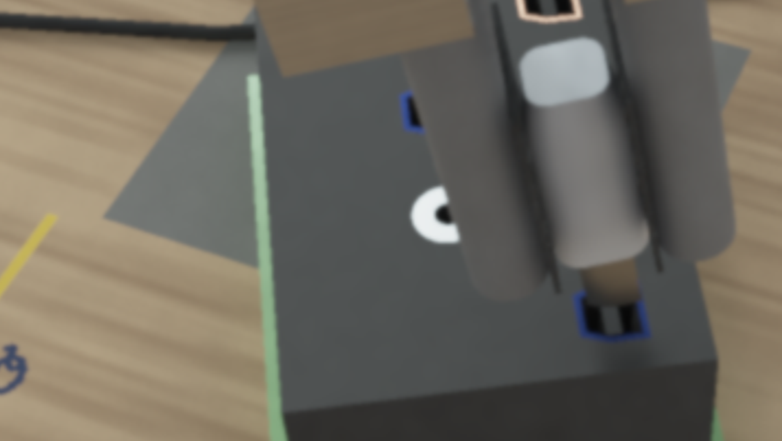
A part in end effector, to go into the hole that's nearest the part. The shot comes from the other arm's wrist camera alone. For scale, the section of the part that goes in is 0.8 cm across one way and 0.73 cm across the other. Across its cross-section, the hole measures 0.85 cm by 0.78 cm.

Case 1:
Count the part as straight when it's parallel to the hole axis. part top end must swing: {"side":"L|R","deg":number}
{"side":"R","deg":8}
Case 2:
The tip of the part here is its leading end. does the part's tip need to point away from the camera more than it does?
no
